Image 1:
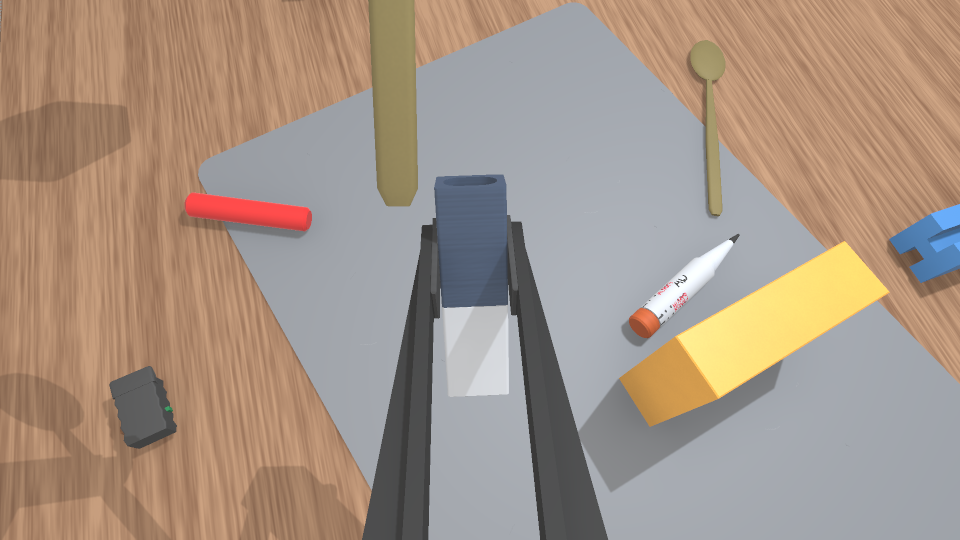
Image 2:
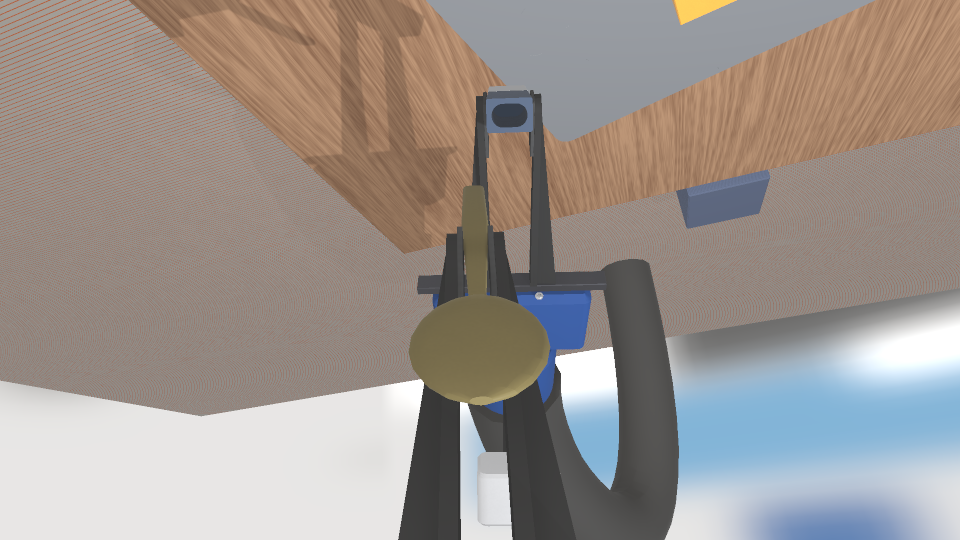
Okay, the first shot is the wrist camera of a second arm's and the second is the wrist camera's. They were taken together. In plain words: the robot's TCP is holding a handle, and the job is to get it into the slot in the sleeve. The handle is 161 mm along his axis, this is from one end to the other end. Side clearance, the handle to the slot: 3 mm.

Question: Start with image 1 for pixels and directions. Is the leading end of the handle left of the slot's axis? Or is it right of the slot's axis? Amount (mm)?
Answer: left, 18.4 mm

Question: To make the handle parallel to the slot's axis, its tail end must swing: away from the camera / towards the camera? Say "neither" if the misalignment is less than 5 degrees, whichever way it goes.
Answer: neither

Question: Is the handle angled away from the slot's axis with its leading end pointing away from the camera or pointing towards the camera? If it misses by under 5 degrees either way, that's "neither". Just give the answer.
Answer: neither

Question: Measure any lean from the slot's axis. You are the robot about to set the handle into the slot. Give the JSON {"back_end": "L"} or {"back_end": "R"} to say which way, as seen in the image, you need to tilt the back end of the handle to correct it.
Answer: {"back_end": "L"}

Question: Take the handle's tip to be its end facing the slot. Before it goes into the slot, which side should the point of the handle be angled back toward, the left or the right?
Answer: It should be angled back toward the right.

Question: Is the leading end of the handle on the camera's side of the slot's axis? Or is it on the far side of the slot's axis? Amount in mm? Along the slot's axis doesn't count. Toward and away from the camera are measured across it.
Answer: camera's side, 29.2 mm

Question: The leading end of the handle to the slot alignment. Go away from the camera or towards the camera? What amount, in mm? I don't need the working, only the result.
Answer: away, 29.2 mm

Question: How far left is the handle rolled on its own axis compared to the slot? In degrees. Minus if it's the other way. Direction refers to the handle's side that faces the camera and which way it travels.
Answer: 0.5
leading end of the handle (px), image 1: (398, 205)
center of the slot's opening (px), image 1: (470, 181)
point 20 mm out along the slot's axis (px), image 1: (467, 107)
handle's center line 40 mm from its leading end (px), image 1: (391, 12)
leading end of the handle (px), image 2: (473, 187)
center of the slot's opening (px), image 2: (509, 115)
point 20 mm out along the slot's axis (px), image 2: (510, 122)
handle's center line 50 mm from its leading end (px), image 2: (474, 218)
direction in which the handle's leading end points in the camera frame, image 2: [-0.03, -0.35, 0.94]
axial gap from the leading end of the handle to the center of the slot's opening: 2.5 mm
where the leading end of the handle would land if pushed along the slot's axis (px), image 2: (473, 186)
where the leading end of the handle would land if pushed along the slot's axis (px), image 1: (399, 215)

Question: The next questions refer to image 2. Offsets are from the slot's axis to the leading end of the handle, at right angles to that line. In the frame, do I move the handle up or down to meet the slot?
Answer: up
